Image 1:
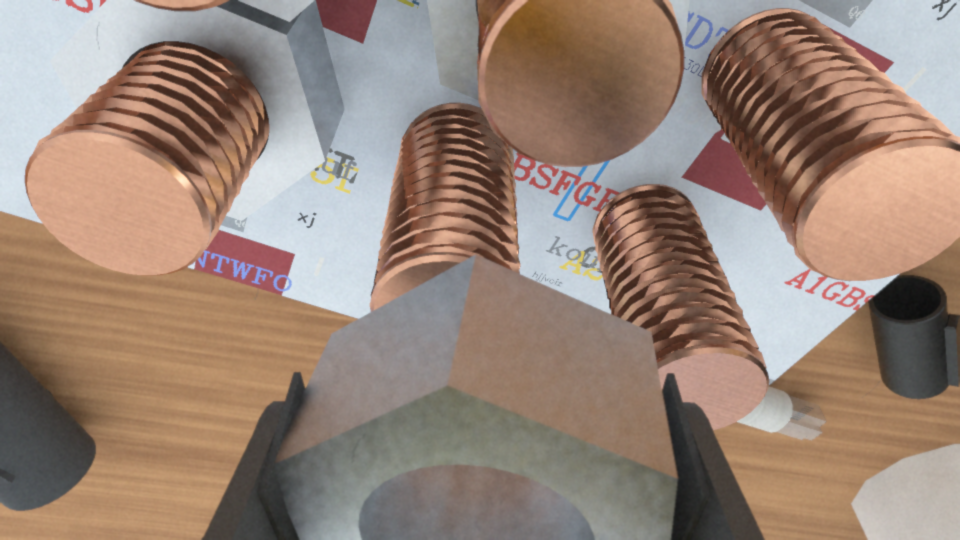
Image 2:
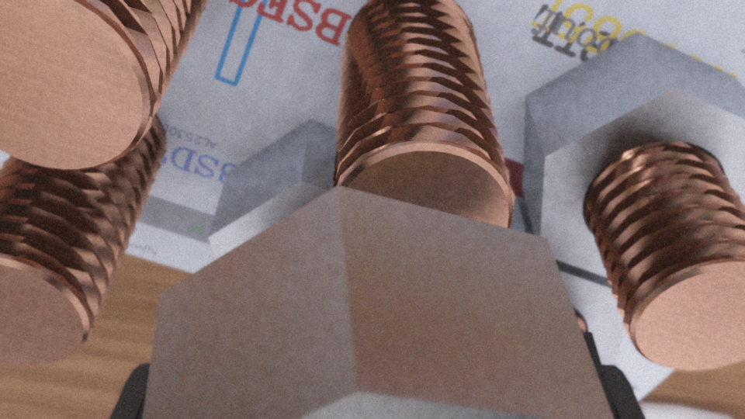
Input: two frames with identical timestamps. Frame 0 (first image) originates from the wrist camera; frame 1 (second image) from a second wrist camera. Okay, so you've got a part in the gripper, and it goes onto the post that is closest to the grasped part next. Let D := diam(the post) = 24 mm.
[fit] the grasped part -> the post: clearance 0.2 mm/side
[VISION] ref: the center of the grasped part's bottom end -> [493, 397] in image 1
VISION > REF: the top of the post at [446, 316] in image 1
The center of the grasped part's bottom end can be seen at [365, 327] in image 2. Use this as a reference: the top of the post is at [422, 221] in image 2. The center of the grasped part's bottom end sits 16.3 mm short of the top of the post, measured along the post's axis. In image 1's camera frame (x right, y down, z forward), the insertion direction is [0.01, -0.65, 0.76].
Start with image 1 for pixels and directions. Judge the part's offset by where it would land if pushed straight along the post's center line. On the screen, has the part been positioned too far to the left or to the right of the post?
It has been positioned too far to the right.
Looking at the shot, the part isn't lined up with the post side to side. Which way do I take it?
Left
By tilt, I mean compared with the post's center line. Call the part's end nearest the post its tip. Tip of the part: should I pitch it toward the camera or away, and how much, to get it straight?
Toward, 6°
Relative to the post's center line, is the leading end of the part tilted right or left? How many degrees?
Right, 6 deg
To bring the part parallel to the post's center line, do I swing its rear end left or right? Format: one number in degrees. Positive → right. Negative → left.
6
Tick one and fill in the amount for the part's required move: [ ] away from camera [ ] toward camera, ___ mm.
Away from camera, 1.7 mm
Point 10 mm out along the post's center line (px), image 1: [442, 367]
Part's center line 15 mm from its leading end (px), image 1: [480, 497]
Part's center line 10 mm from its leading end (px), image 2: [374, 409]
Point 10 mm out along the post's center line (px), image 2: [426, 277]
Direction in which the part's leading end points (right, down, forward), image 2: [-0.10, -0.71, 0.69]
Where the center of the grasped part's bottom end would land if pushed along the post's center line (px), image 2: [367, 230]
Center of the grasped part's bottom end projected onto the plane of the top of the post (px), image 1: [492, 309]
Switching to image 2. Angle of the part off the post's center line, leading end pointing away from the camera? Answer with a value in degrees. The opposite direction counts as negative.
-7
